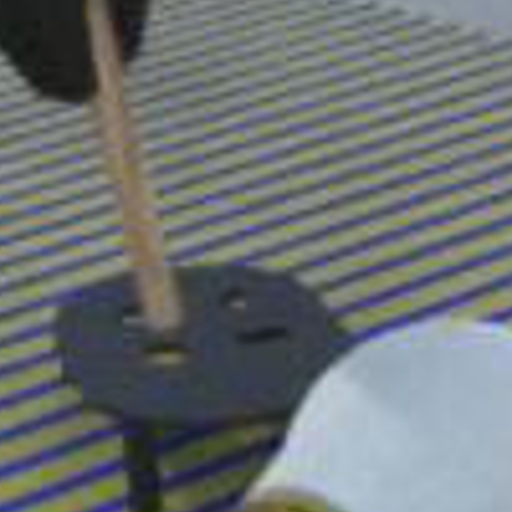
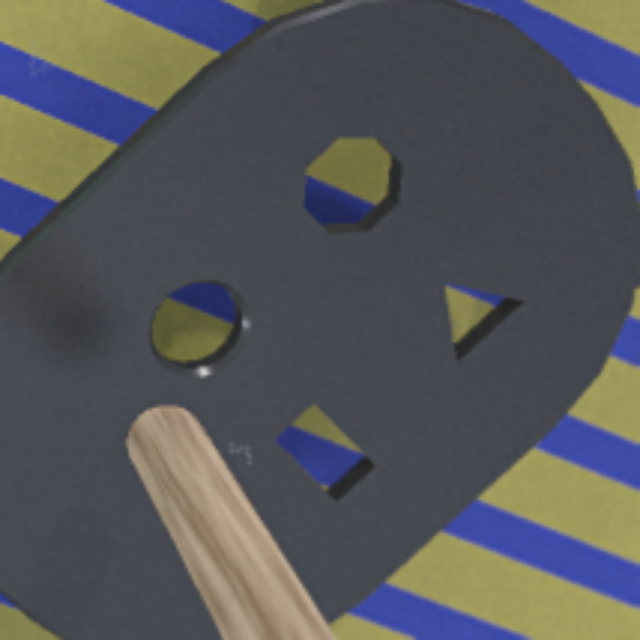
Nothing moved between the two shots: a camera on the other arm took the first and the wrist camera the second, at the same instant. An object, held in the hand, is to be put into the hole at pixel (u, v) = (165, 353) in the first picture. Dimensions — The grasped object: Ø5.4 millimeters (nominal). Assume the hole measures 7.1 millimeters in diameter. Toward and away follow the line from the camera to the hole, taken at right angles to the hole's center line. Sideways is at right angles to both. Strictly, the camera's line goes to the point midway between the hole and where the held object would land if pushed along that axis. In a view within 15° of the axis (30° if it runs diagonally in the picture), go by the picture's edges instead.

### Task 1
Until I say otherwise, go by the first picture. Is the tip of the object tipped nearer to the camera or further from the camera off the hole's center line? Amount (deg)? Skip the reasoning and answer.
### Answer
5° further
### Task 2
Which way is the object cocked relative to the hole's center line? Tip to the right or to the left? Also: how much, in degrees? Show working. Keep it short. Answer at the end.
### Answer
Tip at (165, 320)
30 mm back along its center line: (117, 135)
If it were straight, that would be at (150, 123)
The difference has a component of 33.3 px to the left
At about 7.16 px/mm, that's 33.3 / 7.16 = 4.7 mm
Its tail end leans asin(4.7 / 30) = 9° that way, so its tip points to the right
Answer: 9° right
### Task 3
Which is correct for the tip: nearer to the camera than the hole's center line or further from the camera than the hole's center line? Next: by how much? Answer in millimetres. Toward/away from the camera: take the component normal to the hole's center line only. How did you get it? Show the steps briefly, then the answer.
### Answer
The first picture: tip at (165, 320), hole at (165, 353)
The second picture: tip at (166, 442), hole at (199, 328)
Let g be the gap along the axis, d the offset away from the first picture's camera, and s the offset to the right in the first picture
s ≈ 0.4 mm
In the first picture it looks 4.9 mm out along the axis: 0.91 g + 0.42 d = 4.9
In the second picture it looks -7.1 mm across the axis (right is positive): 0.98 d - 0.18 s = -7.1
Solving: g = 8.7 mm, d = -7.2 mm
Answer: 7.2 mm nearer
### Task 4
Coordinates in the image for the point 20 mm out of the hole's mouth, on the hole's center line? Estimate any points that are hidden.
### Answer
(155, 230)
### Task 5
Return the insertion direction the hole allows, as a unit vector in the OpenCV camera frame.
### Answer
[0.08, 0.87, 0.49]
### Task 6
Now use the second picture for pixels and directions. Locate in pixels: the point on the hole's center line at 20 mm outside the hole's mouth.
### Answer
(327, 468)
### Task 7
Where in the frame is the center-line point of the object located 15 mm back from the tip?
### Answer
(225, 546)
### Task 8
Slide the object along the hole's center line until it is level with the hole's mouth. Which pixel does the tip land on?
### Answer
(121, 383)
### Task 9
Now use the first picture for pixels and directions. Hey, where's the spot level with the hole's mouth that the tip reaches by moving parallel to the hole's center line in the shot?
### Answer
(169, 372)
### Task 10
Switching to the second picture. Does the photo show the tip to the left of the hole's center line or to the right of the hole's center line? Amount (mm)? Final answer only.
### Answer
7.2 mm left
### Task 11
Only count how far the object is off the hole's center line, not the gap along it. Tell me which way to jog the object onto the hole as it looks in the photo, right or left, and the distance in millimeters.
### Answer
Right, 7.2 millimeters
